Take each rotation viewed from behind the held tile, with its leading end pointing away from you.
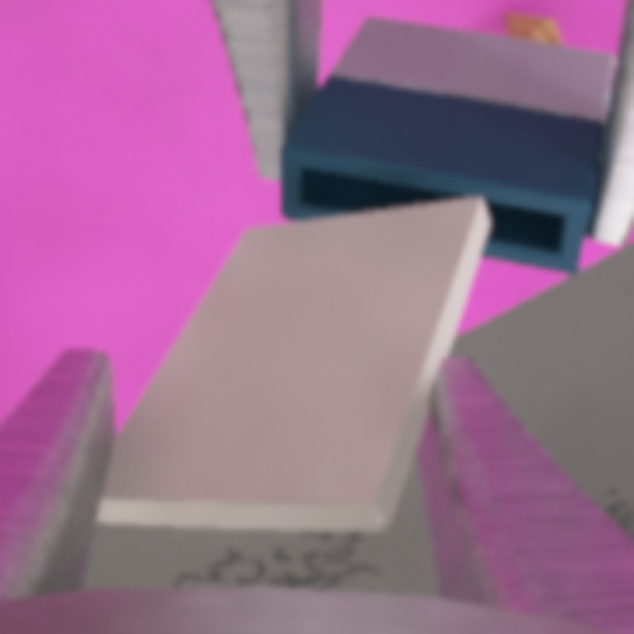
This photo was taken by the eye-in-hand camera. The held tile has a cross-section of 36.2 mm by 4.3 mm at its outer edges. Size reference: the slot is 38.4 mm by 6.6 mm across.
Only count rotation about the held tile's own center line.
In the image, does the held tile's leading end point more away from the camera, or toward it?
Away

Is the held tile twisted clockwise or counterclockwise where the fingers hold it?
Counterclockwise
